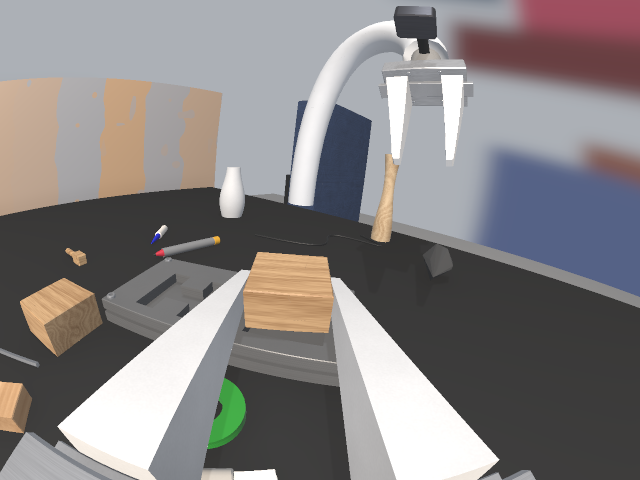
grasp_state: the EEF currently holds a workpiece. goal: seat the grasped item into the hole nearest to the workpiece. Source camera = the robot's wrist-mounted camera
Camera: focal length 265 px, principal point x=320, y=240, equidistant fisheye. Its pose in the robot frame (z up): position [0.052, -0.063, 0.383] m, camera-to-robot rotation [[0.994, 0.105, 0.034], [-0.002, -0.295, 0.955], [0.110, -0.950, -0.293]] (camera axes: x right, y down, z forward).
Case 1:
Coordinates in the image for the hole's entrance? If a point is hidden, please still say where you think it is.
x=290, y=317
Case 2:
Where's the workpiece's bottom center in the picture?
x=288, y=306
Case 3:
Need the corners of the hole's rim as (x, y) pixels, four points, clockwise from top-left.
x=265, y=293, x=329, y=304, x=323, y=346, x=242, y=330
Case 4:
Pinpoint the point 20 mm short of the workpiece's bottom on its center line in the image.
x=290, y=278
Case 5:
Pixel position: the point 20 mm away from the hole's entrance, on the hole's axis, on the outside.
x=292, y=288
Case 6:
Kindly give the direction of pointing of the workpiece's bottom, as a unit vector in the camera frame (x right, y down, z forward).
[-0.10, 0.92, 0.38]
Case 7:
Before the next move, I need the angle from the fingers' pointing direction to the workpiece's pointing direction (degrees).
85°
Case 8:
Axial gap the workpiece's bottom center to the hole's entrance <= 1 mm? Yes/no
no
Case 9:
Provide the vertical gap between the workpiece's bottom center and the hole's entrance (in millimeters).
6.8 mm
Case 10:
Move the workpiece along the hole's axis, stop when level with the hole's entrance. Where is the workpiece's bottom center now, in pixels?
x=288, y=316
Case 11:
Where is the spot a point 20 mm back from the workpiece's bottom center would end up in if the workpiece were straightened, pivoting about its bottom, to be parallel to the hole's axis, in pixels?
x=290, y=276
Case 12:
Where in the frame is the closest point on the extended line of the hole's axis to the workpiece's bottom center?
x=290, y=307
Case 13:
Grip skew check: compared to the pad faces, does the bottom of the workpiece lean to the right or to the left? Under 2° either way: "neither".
neither
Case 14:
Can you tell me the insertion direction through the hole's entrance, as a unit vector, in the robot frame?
[0.00, 0.00, -1.00]
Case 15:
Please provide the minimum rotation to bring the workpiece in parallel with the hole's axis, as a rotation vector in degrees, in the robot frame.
[-5, 1, 0]
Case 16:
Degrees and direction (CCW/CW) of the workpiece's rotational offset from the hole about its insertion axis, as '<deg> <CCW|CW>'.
10 CCW
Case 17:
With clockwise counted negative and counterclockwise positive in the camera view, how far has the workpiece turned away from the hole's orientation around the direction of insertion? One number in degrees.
+10°
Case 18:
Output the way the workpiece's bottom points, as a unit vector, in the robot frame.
[0.01, 0.09, -1.00]
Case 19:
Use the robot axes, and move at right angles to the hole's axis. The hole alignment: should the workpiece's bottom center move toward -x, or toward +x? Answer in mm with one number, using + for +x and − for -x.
1.3
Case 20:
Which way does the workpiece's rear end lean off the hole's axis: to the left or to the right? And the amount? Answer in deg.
left, 1°
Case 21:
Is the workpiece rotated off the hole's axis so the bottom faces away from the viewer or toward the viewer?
away
